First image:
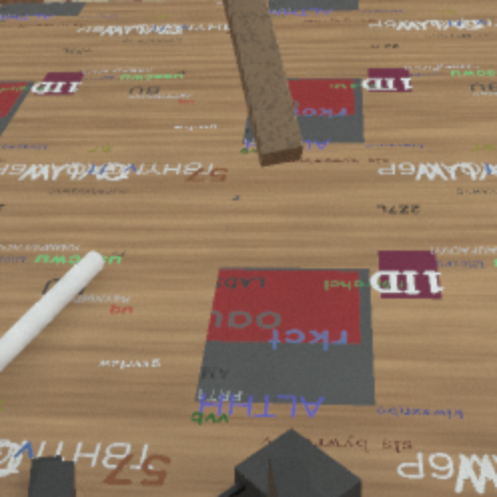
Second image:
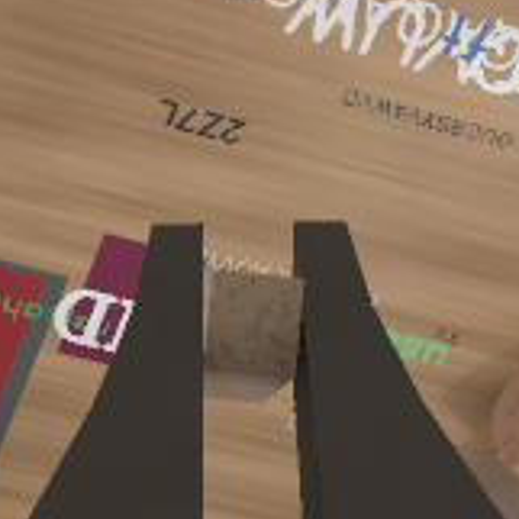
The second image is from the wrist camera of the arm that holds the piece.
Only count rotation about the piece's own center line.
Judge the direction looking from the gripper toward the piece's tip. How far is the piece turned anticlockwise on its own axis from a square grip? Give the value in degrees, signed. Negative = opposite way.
-6.8
